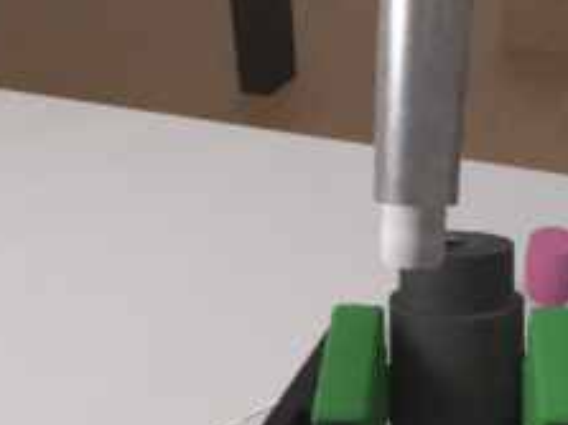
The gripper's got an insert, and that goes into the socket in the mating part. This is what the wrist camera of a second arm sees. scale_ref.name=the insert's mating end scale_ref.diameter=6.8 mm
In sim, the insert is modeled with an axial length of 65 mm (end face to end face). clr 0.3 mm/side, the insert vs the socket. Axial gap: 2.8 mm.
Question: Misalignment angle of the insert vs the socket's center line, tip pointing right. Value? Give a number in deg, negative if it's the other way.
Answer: -3
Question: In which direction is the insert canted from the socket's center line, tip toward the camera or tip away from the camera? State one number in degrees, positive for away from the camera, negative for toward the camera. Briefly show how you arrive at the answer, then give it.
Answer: If it were straight, the insert would be seen about 76° from end-on
It's seen about 80° from end-on
Its rear end leans 80 - 76 = 4° away from the camera, so its tip points toward the camera
Answer: -4
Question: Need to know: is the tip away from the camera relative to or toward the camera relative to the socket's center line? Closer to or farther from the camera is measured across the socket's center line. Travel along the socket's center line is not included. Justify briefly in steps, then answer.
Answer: Tip at (412, 263), socket at (456, 242)
Gap along the axis ≈ 2.8 mm
Pushed straight in, it lands at (412, 288)
Its miss has a component of 45.7 px toward the camera
Scale that way ≈ 2.03 px/mm
Offset = 45.7 / 2.03 = 22.5 mm
Answer: Toward
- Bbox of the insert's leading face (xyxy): [383, 258, 440, 268]
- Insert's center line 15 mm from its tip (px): (419, 123)
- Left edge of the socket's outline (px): (429, 242)
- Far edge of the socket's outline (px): (456, 236)
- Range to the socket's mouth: 10.5 cm
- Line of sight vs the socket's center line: 77 degrees
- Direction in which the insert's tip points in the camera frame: [-0.05, 1.00, 0.03]
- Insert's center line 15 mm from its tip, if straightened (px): (412, 123)
